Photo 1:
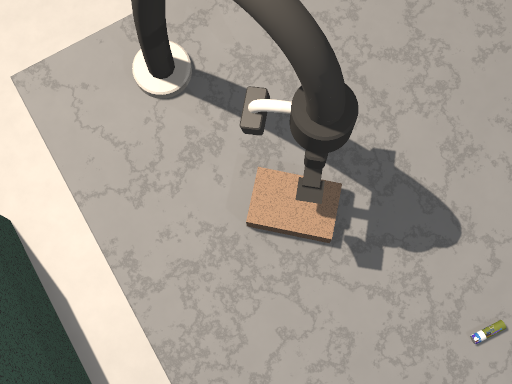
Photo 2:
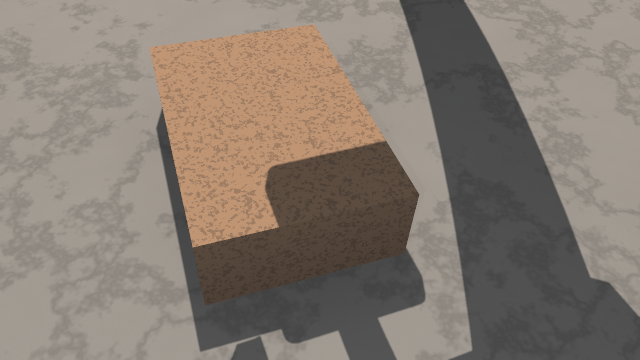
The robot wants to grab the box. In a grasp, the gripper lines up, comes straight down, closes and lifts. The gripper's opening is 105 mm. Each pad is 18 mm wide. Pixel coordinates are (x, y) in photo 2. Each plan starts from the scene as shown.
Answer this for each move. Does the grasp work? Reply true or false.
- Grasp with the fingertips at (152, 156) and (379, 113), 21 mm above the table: true
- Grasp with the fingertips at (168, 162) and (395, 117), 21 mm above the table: true
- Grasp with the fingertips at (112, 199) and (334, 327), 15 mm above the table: false
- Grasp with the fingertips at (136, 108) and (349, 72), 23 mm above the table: true
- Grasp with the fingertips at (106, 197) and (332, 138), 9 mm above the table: false
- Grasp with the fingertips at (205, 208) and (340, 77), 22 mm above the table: false
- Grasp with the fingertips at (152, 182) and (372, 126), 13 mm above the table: true
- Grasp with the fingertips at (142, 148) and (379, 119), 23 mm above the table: true
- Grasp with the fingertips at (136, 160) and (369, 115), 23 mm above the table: true
